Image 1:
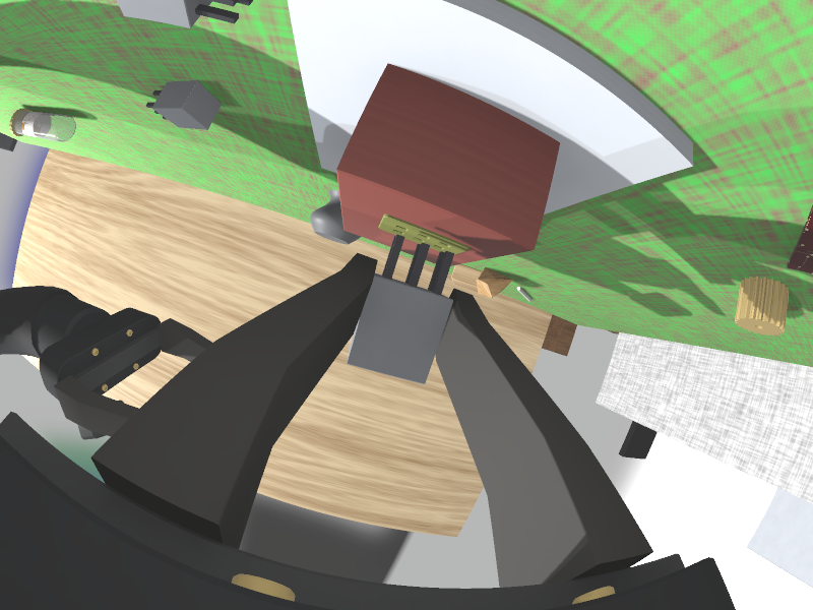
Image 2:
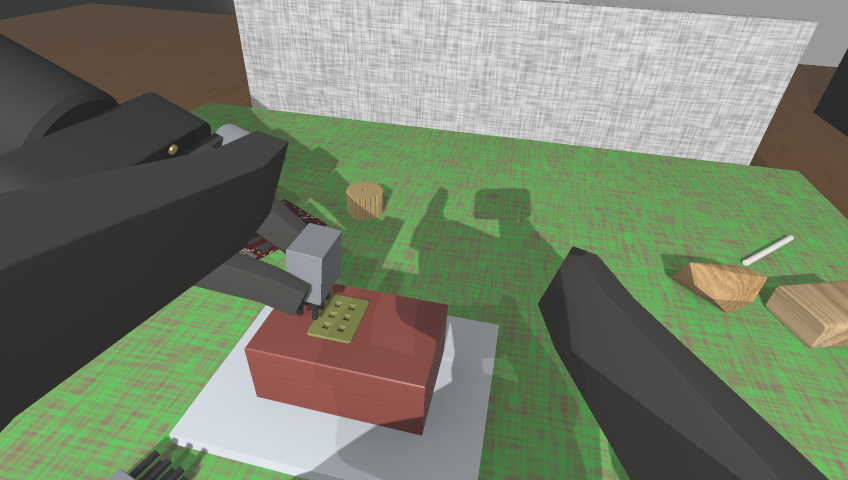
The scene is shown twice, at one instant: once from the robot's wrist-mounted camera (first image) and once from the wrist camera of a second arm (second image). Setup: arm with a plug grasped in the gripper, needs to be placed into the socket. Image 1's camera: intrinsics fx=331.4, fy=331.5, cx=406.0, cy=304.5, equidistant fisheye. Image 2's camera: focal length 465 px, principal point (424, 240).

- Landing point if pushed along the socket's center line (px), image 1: (427, 231)
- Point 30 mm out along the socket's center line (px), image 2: (335, 270)
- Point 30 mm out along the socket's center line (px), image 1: (393, 317)
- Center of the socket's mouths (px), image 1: (421, 238)
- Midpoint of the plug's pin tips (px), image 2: (314, 305)
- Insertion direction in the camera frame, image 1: [0.33, -0.94, 0.00]
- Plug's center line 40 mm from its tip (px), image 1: (385, 362)
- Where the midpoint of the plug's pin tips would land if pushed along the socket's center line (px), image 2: (314, 312)

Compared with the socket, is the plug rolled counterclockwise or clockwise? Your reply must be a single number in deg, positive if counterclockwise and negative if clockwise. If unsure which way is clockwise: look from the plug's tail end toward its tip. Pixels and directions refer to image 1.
0.6
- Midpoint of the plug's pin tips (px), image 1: (423, 244)

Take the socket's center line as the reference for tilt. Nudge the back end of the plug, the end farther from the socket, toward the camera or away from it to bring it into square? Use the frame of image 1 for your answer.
Toward the camera

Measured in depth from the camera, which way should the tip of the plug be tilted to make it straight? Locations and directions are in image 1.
Away from the camera
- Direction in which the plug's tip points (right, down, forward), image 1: [0.30, -0.95, -0.10]
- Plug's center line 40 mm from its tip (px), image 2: (315, 242)

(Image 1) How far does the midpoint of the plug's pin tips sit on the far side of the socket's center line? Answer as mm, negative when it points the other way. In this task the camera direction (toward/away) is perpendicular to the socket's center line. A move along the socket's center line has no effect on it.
-13.1

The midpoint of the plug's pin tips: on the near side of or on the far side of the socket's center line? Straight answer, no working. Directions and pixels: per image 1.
Near side
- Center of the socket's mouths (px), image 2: (339, 316)

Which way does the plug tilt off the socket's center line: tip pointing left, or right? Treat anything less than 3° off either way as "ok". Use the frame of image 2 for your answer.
Left

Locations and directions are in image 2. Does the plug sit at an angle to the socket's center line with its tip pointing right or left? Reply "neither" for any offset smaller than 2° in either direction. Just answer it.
Left
